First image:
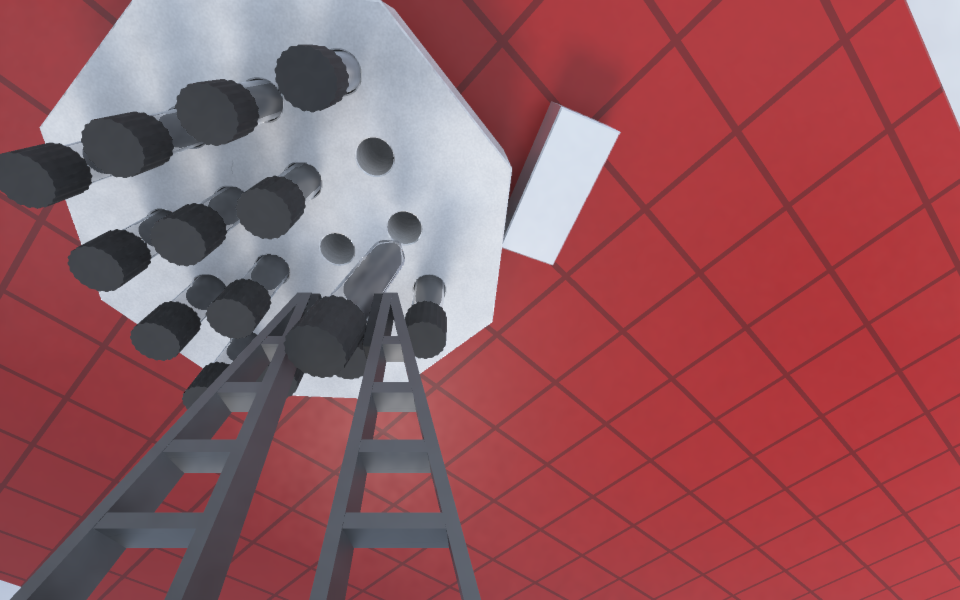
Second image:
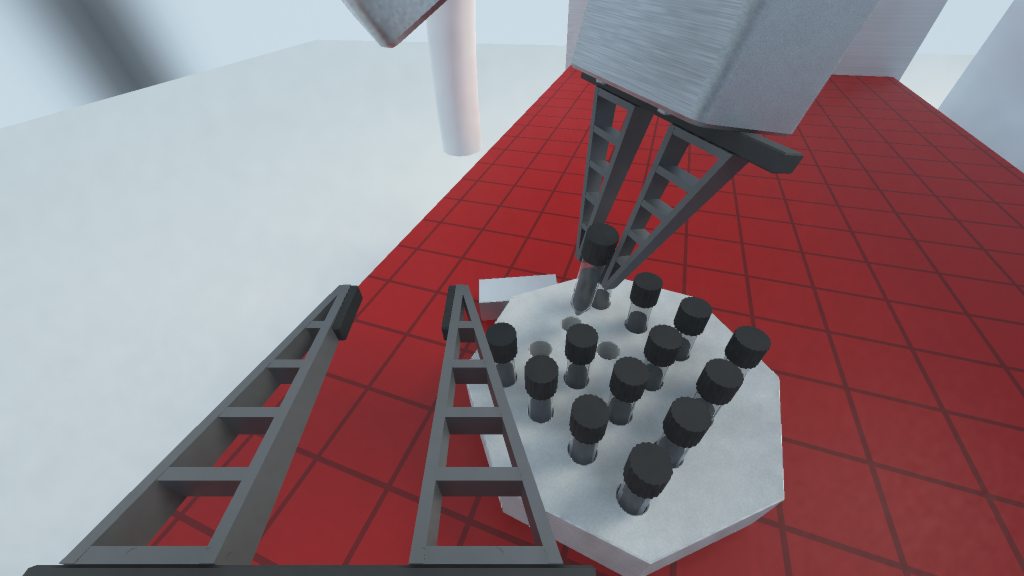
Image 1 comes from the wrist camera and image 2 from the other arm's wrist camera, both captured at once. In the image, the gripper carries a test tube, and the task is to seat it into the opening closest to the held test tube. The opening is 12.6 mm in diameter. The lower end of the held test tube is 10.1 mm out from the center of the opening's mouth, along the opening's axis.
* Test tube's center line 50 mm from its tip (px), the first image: (339, 320)
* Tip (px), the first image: (397, 244)
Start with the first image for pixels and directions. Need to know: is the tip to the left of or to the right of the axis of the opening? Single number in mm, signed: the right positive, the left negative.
-0.9
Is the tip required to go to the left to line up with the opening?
No
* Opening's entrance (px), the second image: (571, 324)
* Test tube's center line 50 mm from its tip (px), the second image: (596, 255)
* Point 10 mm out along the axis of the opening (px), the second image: (573, 313)
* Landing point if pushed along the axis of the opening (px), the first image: (400, 233)
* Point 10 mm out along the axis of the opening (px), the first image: (401, 238)
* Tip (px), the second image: (577, 313)
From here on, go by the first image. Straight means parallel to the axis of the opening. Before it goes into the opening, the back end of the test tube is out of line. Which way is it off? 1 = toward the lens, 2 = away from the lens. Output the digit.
2
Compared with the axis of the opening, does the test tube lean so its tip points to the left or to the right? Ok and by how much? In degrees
Right, 9.4°
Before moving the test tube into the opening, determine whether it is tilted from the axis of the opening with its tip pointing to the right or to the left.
Right
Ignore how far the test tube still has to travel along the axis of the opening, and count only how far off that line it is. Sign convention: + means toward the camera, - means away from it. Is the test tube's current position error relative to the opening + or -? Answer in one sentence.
The error is -.
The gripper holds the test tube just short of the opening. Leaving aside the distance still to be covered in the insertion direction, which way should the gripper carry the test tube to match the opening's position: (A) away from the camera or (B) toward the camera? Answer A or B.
B
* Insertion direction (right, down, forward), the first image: [-0.04, -0.48, 0.87]
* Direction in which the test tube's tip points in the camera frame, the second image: [-0.04, 0.61, 0.79]
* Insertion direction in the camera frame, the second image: [0.04, 0.73, 0.68]
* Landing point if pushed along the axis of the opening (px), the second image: (576, 325)
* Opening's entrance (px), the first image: (404, 228)
